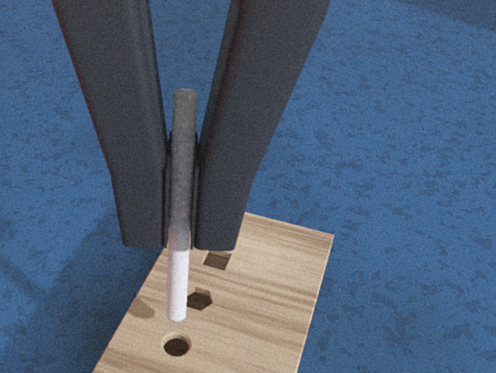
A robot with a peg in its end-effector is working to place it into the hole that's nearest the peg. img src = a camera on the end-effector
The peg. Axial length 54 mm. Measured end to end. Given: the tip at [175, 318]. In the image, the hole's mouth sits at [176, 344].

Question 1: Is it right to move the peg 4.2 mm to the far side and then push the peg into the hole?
No. That move goes the wrong way. Swing the peg's top 21 degrees to the near side, pivoting on its tip. Shift the peg 4.2 mm to the near side. Then slide it straight in.
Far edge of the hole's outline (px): [176, 333]
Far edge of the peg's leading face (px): [175, 315]
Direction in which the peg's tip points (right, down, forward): [-0.04, 0.90, 0.44]
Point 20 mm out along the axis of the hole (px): [176, 291]
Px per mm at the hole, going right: 4.0
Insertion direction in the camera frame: [-0.01, 0.68, 0.74]
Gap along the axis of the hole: 4.9 mm
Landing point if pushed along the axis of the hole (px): [175, 330]
